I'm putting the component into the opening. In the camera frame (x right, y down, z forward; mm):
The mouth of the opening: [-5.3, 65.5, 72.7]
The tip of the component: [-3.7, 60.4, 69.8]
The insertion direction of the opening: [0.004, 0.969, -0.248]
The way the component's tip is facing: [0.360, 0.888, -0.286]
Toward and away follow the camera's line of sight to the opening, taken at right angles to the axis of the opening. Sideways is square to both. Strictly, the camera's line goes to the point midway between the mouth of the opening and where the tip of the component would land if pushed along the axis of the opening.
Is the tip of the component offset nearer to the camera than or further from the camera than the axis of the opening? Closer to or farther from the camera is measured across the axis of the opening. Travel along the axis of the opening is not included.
nearer
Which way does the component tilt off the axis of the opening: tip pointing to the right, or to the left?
right
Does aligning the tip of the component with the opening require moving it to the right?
no
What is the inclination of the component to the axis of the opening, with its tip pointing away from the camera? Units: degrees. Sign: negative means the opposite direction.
-5
